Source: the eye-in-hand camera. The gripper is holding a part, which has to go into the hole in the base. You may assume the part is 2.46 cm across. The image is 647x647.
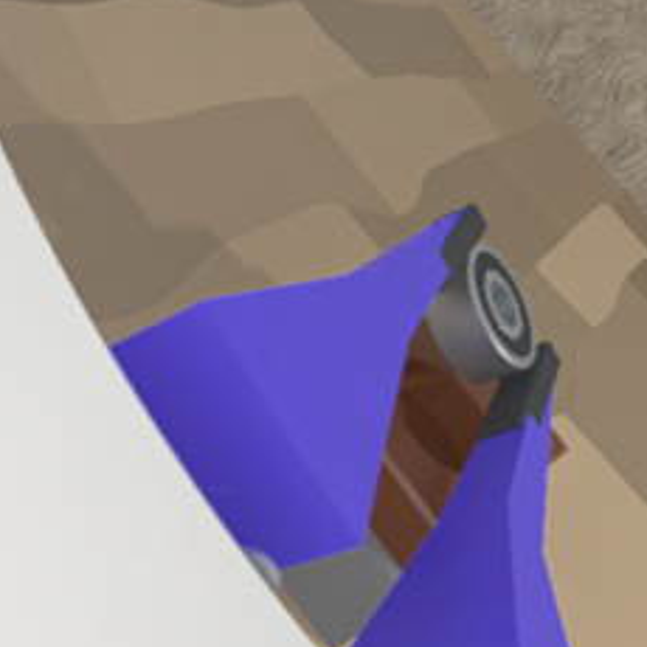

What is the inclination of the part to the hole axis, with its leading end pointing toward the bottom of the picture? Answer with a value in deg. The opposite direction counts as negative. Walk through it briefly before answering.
Leading end at (459, 322)
10 mm back along its center line: (505, 303)
If it were straight, that would be at (496, 290)
The difference has a component of 16.2 px toward the bottom of the picture
At about 5.54 px/mm, that's 16.2 / 5.54 = 2.9 mm
Its rear end leans asin(2.9 / 10) = 17° that way, so its leading end points toward the top of the picture
=> -17

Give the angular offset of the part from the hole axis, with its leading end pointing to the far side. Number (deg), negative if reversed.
-3

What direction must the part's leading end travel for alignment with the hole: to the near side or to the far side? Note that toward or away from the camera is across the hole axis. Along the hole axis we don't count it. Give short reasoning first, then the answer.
Leading end at (459, 322), hole at (444, 416)
Gap along the axis ≈ 9.5 mm
Pushed straight in, it lands at (426, 351)
Its miss has a component of 27.8 px to the far side
Scale that way ≈ 2.74 px/mm
Offset = 27.8 / 2.74 = 10.1 mm
=> near side

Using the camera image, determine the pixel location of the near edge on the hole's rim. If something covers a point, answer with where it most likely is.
(417, 442)

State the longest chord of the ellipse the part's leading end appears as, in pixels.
133

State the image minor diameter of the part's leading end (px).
53

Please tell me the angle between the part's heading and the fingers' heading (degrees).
90
